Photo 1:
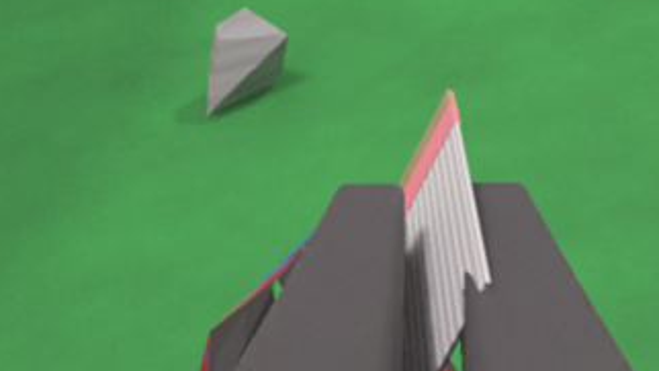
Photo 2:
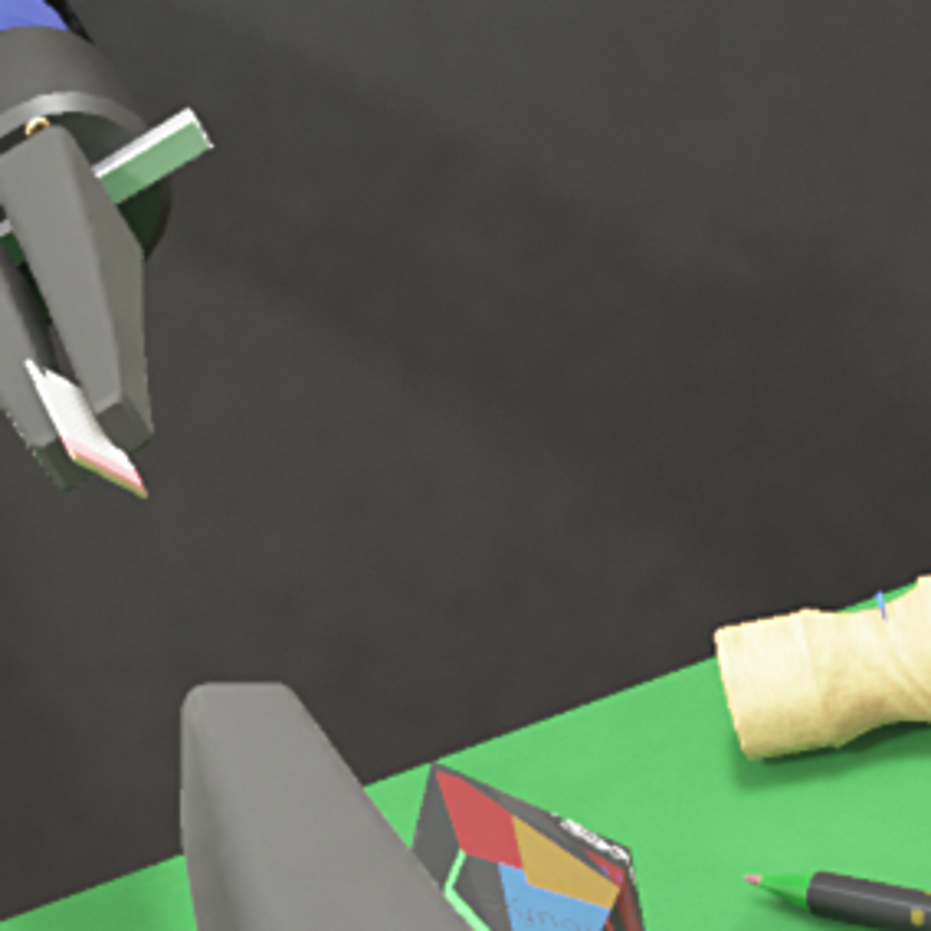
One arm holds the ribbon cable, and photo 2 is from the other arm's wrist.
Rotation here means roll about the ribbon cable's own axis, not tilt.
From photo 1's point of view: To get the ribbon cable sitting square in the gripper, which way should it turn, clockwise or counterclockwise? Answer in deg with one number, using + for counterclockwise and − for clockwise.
27

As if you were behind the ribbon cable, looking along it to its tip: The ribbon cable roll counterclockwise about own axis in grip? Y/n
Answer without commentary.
No

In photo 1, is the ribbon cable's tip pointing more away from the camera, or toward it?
Away
